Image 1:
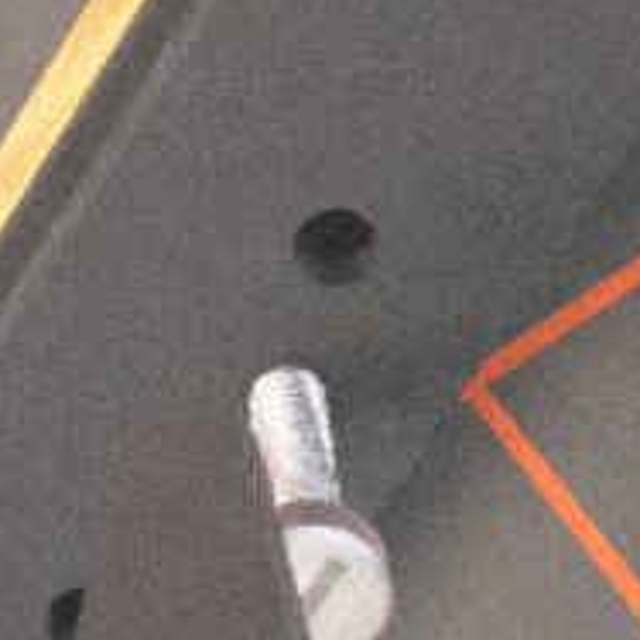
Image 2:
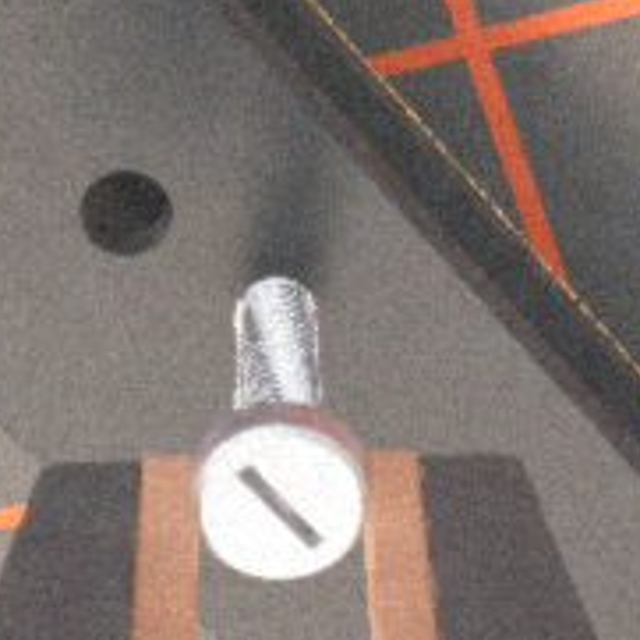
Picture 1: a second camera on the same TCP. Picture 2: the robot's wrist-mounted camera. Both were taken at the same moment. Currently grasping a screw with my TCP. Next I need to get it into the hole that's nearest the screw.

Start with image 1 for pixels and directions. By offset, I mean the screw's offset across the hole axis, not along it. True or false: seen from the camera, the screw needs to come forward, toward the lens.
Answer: True
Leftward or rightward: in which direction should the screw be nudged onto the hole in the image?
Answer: Rightward
